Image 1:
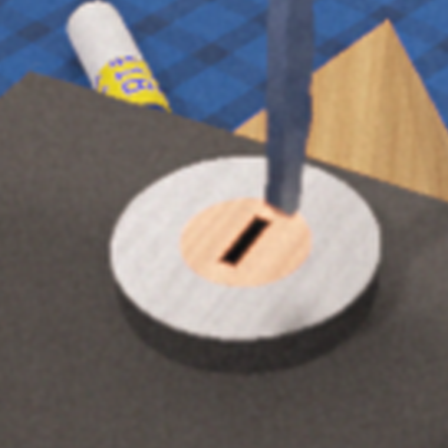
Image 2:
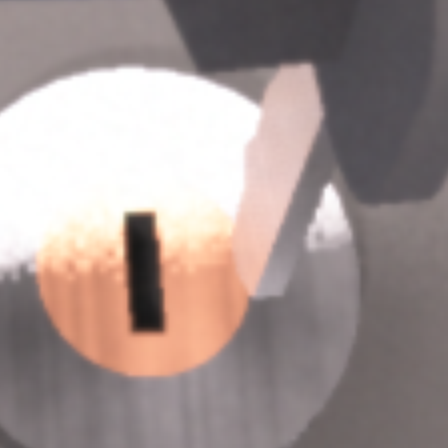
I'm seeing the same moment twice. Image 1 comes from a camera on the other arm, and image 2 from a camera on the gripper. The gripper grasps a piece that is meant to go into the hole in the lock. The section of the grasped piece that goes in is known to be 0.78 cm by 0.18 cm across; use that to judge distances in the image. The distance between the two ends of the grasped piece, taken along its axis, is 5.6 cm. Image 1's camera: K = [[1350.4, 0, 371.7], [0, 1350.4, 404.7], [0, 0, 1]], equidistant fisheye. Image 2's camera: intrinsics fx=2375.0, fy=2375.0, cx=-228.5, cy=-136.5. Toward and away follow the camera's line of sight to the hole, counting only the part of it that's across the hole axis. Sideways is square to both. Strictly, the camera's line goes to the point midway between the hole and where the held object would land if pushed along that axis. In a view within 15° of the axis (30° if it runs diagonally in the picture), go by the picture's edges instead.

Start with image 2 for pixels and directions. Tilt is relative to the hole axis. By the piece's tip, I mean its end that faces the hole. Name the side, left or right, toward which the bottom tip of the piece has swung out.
right
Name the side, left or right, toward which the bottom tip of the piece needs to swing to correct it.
left
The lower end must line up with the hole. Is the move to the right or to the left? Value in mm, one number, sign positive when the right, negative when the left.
-5
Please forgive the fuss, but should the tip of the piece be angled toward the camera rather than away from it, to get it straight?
No
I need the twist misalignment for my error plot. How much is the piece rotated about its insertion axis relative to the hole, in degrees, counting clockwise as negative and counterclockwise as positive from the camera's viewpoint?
5°
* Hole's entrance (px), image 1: [245, 241]
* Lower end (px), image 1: [288, 210]
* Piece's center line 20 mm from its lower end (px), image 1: [294, 32]
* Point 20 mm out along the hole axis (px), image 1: [239, 83]
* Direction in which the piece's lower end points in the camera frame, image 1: [-0.06, 0.71, 0.70]
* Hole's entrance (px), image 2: [143, 271]
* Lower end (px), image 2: [248, 253]
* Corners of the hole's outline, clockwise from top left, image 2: [120, 210], [156, 209], [166, 334], [130, 334]
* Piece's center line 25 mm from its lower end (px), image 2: [311, 82]
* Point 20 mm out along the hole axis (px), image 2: [181, 175]
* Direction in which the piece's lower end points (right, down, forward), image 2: [0.04, 0.51, 0.86]
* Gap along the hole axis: 7 mm
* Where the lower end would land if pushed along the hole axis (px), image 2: [231, 284]
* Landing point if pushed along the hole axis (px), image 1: [289, 263]
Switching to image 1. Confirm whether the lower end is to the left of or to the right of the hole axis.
Right
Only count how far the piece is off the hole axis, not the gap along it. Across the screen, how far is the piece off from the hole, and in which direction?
4 mm to the right
